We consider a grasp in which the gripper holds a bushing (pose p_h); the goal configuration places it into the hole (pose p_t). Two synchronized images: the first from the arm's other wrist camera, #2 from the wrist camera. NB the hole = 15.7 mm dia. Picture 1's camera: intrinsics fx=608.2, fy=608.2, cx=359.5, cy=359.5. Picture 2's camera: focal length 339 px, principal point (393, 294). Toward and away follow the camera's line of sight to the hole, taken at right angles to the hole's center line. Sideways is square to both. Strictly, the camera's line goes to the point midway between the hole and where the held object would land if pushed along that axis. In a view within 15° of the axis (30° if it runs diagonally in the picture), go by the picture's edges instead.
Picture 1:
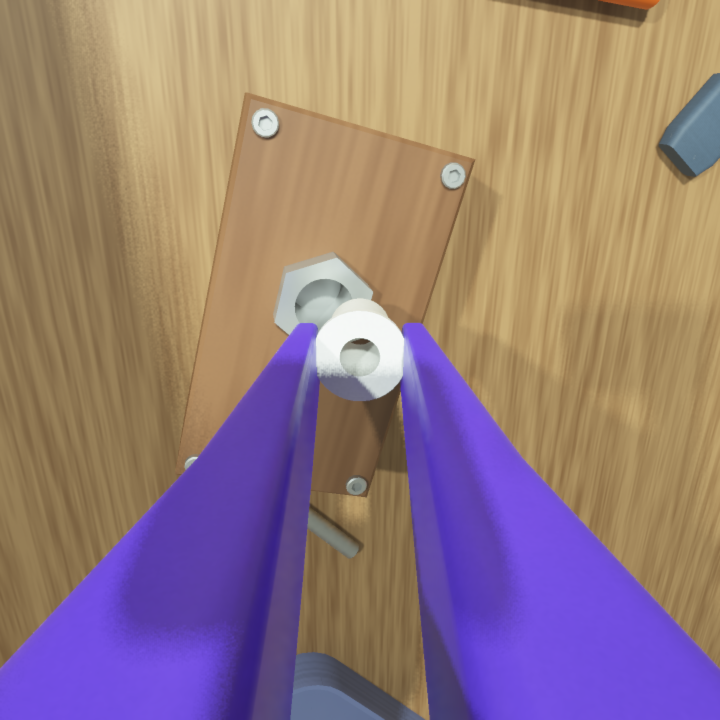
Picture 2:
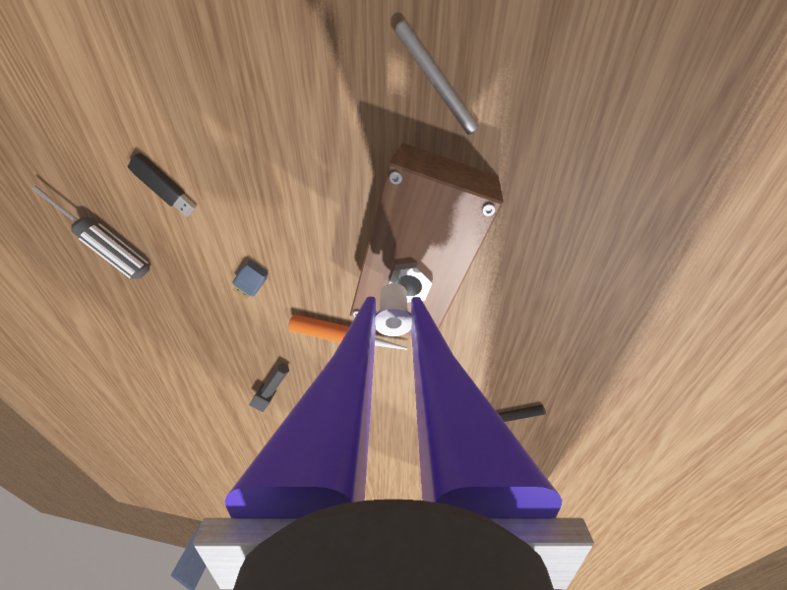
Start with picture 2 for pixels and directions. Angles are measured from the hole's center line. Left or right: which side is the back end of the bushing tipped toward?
Right

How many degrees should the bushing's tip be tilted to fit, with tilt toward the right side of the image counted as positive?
11.3°

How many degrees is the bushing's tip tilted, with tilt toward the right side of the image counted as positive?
-11.3°

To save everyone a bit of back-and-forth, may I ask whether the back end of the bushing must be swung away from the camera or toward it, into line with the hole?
Toward

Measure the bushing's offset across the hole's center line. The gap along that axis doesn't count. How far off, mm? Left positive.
7.8 mm

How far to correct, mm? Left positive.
-7.8 mm

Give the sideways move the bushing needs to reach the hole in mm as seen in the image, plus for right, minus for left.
+7.8 mm
